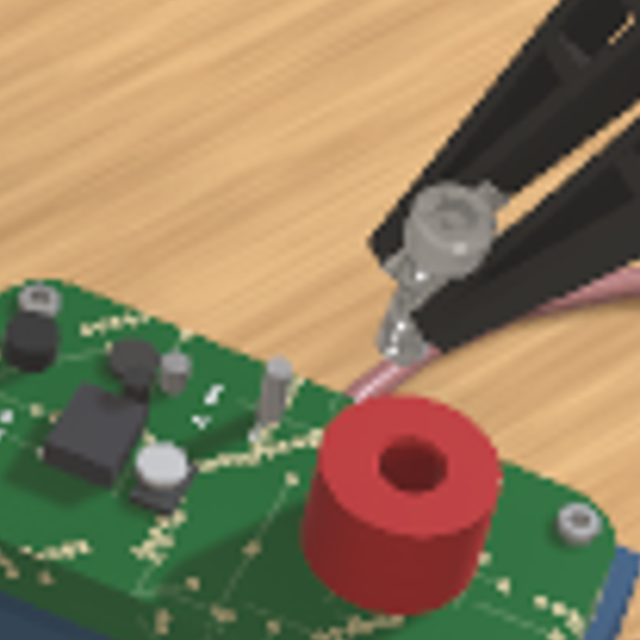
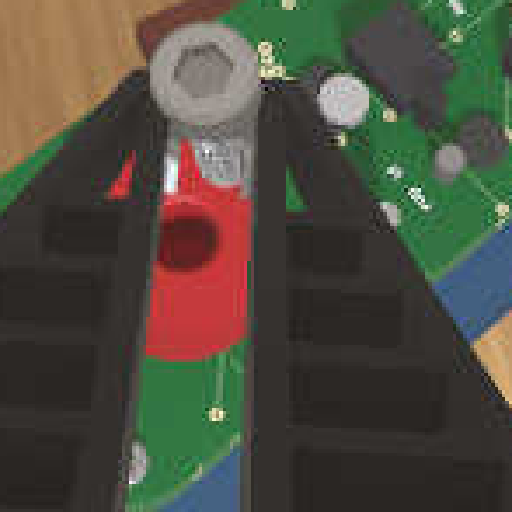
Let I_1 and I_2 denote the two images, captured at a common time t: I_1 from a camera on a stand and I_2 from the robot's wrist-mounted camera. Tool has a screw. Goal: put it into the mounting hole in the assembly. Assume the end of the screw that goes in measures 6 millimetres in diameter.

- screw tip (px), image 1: [400, 345]
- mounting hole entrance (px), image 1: [410, 464]
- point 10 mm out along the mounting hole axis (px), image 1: [425, 408]
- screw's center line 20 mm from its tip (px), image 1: [446, 239]
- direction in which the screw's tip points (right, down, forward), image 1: [-0.18, 0.55, 0.81]
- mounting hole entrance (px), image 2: [183, 233]
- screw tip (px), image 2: [227, 158]
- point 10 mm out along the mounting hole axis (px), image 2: [184, 204]
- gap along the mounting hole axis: 17 mm
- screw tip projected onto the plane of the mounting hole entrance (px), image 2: [221, 212]
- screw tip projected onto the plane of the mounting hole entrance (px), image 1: [375, 444]
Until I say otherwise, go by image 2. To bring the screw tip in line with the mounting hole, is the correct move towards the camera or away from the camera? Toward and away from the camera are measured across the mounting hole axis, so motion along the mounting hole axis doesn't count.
towards
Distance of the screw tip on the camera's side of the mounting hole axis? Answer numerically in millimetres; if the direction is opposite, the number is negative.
-3
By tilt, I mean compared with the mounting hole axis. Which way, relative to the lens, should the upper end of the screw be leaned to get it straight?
Away from the lens
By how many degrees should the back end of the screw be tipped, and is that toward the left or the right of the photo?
7°, toward the right.
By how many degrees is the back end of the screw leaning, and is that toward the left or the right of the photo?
7°, toward the left.
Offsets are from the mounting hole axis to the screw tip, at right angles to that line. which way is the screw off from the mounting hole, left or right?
right
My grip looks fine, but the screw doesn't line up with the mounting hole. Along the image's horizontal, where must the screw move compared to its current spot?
To the left of it.
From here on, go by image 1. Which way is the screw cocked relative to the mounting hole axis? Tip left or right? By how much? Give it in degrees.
left, 6°
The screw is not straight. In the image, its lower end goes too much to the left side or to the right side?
left
